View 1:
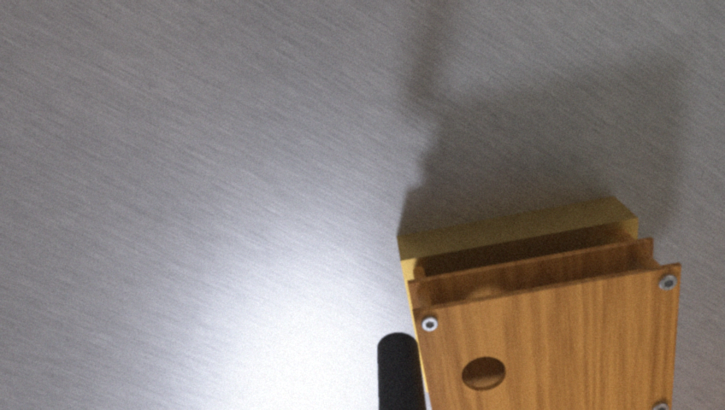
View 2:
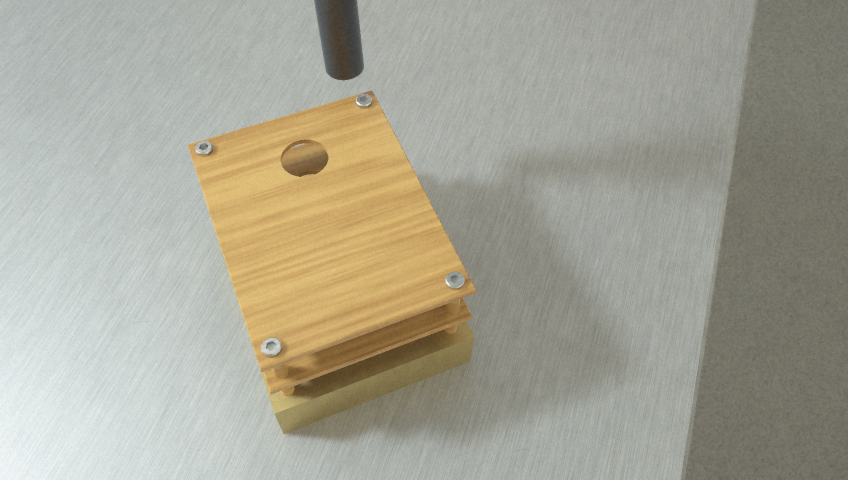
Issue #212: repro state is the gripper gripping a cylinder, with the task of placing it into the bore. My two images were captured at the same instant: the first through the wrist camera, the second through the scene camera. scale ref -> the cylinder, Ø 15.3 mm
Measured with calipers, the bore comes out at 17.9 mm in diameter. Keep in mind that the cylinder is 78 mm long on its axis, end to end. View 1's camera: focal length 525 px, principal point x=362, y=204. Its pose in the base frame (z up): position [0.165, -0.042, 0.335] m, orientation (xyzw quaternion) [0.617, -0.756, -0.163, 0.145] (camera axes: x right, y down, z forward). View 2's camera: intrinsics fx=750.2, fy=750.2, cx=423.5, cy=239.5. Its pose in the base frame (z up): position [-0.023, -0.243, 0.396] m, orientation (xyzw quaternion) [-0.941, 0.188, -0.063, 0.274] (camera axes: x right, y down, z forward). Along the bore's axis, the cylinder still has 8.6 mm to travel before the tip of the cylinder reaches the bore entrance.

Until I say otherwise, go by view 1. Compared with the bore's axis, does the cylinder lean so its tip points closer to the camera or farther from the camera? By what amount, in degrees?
Closer, 1 deg
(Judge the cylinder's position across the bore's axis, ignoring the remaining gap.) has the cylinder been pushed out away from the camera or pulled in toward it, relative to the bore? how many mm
pulled in toward the camera, 28.7 mm
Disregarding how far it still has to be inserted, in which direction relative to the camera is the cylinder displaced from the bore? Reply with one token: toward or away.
toward
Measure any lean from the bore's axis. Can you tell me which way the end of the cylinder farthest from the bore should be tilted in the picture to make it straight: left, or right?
Right
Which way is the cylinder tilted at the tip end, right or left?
Right
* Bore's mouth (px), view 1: x=483, y=374
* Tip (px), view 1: x=397, y=348
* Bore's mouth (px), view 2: x=304, y=157
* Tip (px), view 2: x=344, y=66
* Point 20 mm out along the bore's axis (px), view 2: x=297, y=122
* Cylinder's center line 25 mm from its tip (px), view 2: x=337, y=15
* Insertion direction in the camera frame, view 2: [-0.02, 0.54, 0.84]
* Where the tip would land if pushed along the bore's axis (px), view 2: x=346, y=82
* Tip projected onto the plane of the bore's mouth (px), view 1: x=395, y=333
